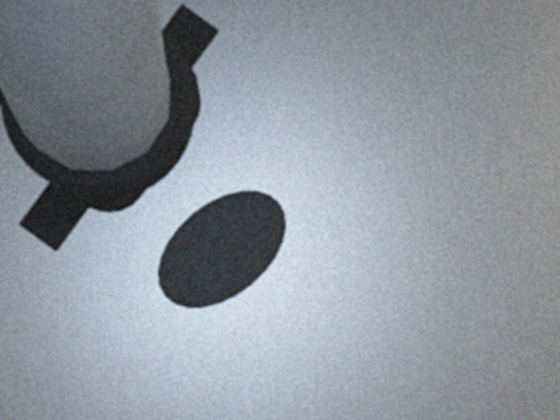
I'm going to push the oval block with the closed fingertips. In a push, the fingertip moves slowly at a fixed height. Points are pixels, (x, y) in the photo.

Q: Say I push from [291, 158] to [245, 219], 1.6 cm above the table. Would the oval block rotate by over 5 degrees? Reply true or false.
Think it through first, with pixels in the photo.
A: In the photo, it goes mostly down.
The center of mass is at [222, 249].
The push's line passes through the center of mass.
Pushing down, through the center of mass, slides it with almost no turn.
Answer: false
